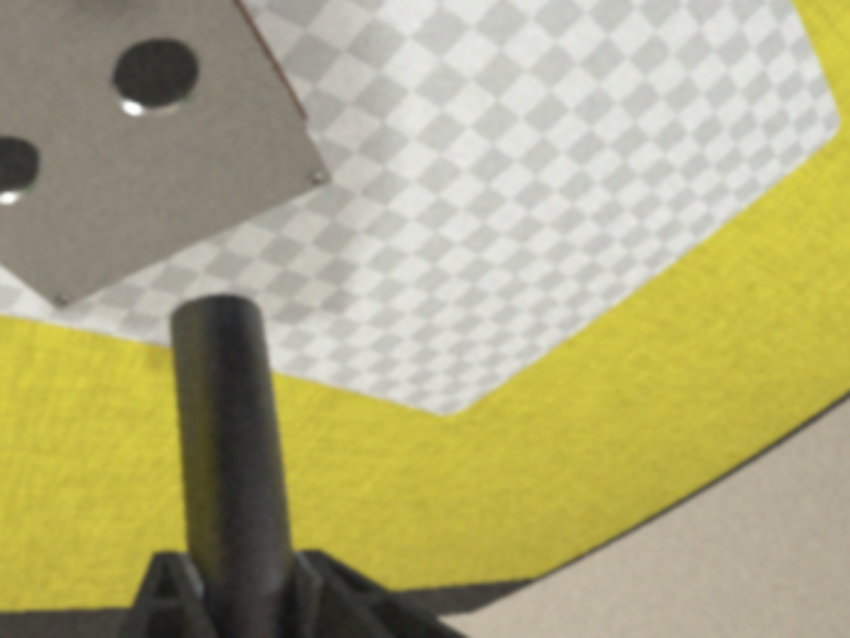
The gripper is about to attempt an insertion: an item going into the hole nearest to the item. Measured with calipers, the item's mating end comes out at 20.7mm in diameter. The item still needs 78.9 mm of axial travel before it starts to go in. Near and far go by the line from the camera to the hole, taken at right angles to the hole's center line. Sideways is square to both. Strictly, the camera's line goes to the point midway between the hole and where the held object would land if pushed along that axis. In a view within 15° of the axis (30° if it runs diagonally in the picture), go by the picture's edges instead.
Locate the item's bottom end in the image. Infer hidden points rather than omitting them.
(215, 320)

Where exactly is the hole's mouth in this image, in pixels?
(157, 77)

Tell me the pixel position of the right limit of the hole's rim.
(199, 66)

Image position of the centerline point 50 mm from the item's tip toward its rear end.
(239, 544)

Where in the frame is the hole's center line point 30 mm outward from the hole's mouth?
(180, 144)

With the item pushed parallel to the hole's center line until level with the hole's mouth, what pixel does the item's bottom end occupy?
(152, 102)

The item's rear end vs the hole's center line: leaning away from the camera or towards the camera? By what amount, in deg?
Away, 3°

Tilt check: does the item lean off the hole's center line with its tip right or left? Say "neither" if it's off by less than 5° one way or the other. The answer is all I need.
Right

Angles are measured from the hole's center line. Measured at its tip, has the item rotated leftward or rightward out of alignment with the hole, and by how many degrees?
Rightward, 6°

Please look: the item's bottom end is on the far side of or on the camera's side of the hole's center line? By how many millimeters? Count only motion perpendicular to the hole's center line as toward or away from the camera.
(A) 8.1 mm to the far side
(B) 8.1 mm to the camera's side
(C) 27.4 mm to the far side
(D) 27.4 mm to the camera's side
A

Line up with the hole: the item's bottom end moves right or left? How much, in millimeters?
Right, 3.4 mm

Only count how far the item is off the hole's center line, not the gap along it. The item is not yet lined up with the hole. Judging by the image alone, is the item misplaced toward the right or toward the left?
Toward the left
